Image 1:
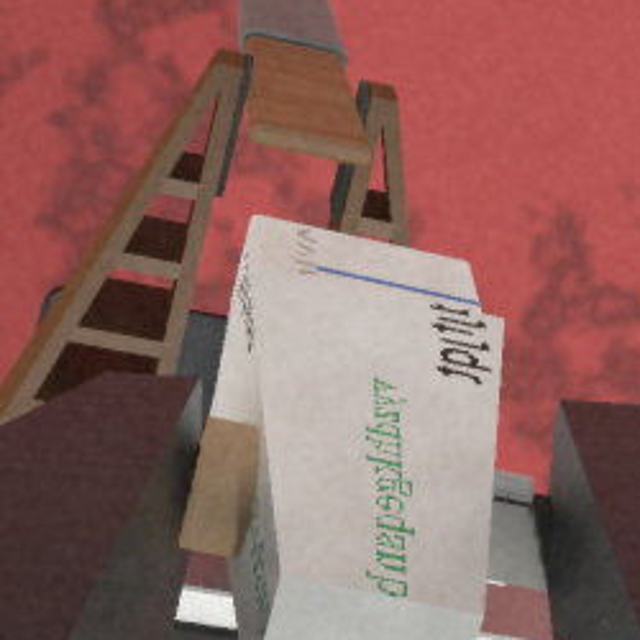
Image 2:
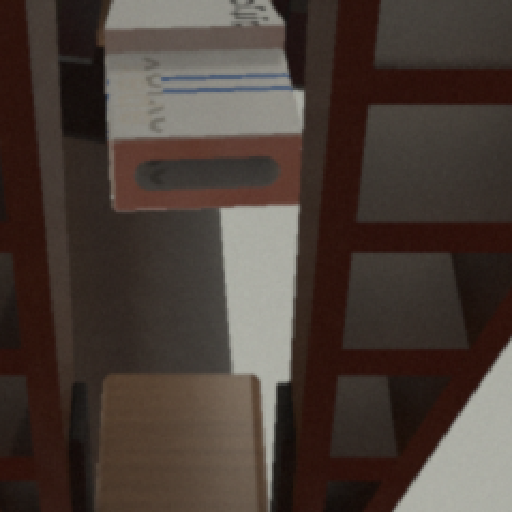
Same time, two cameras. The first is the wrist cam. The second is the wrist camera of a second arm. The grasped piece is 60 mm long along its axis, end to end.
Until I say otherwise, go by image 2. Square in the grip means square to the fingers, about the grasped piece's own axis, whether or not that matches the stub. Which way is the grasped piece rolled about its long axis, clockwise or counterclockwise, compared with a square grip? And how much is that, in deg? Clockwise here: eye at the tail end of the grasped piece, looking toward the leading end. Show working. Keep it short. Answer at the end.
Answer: Across its leading end, its midline runs from (111, 176) to (303, 170)
Square in the fingers, that would run from (112, 160) to (300, 186)
So it's rolled about 11° clockwise
Answer: Clockwise, 11 degrees

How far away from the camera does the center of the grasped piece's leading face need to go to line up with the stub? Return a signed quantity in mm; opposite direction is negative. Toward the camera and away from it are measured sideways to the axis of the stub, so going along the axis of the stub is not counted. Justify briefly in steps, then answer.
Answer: Image 2: leading end at (207, 173), stub at (182, 380)
Image 1: leading end at (351, 279), stub at (310, 146)
Let g be the gap along the axis, d the offset away from image 2's camera, and s the offset to the right in image 2
s ≈ 2.9 mm
In image 2 it looks 22.8 mm out along the axis: 0.57 g - 0.82 d + 0.01 s = 22.8
In image 1 it looks 13.2 mm out along the axis: 0.27 g - 0.88 d + 0.39 s = 13.2
Solving: g = 36.2 mm, d = -2.6 mm
Answer: 2.6

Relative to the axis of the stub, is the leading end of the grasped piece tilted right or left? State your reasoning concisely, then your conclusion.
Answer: Leading end at (207, 173)
30 mm back along its center line: (190, 56)
If it were straight, that would be at (204, 59)
The difference has a component of 14.2 px left
At about 8.0 px/mm, that's 14.2 / 8.0 = 1.8 mm
Its tail end leans asin(1.8 / 30) = 3° that way, so its leading end points right
Answer: Right
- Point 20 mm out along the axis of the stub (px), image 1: (319, 196)
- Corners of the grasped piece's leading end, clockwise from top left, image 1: (252, 212), (470, 261), (447, 345), (231, 298)
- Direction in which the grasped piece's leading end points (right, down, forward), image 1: [-0.05, -0.22, 0.97]
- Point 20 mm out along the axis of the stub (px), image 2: (182, 271)
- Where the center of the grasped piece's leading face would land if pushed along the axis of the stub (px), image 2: (211, 357)
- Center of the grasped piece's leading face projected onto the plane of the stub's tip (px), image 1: (328, 171)

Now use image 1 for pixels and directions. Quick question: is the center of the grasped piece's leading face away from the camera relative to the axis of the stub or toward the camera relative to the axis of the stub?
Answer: Away

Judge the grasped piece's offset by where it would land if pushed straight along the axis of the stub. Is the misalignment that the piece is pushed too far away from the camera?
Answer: Yes
